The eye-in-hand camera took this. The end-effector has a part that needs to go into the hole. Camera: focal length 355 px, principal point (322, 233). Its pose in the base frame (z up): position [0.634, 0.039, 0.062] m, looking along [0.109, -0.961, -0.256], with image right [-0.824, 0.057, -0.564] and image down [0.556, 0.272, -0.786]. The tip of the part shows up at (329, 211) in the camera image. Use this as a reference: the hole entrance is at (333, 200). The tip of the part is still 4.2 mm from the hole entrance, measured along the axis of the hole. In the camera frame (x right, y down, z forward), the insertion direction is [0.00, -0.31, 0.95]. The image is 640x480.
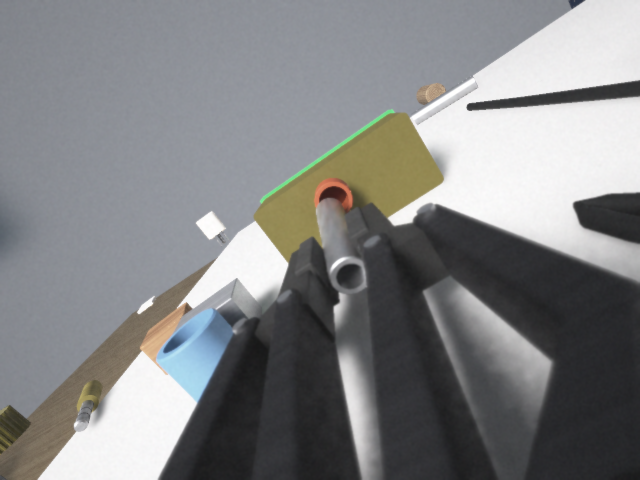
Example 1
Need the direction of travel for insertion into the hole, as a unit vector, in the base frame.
[-0.07, -1.00, 0.00]
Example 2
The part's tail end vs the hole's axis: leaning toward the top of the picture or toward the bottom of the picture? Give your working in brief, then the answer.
Tip at (329, 211)
50 mm back along its center line: (344, 256)
If it were straight, that would be at (332, 247)
The difference has a component of 9.3 px toward the bottom of the picture
At about 2.67 px/mm, that's 9.3 / 2.67 = 3.5 mm
Its tail end leans asin(3.5 / 50) = 4° that way, so its tip points toward the top of the picture
So: down
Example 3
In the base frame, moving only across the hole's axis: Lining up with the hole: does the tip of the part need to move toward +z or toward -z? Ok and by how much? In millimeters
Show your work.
Move to the right ≈ 2.0 mm, along [-0.82, 0.06, -0.56]
Move toward the bottom of the picture ≈ -4.2 mm, along [0.56, -0.04, -0.83]
z: 2.0 × -0.56 + -4.2 × -0.83 = 2.4 mm
So: +z, 2.4 mm
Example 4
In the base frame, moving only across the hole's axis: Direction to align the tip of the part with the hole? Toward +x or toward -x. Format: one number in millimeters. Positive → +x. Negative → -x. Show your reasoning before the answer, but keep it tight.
Move to the right ≈ 2.0 mm, along [-0.82, 0.06, -0.56]
Move toward the bottom of the picture ≈ -4.2 mm, along [0.56, -0.04, -0.83]
x: 2.0 × -0.82 + -4.2 × 0.56 = -4.0 mm
So: -4.0
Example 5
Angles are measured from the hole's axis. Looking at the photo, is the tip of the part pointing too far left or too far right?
It's pointing too far left.
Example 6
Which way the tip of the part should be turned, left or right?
It should be turned to the right.
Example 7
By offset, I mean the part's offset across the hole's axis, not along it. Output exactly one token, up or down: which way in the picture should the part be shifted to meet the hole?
up
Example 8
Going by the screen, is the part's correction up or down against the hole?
The correction is up on the screen.
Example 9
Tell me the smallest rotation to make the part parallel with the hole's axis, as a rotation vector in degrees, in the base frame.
[6, 0, -2]
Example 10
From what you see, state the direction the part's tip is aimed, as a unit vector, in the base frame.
[-0.04, -0.99, 0.10]
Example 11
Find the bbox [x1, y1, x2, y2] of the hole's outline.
[318, 186, 348, 215]
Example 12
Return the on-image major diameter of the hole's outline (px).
30 px
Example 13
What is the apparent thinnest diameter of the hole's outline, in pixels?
29 px
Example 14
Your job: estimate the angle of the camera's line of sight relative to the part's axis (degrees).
19°
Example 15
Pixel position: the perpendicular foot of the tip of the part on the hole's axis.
(334, 202)
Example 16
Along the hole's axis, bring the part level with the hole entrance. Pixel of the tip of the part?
(329, 209)
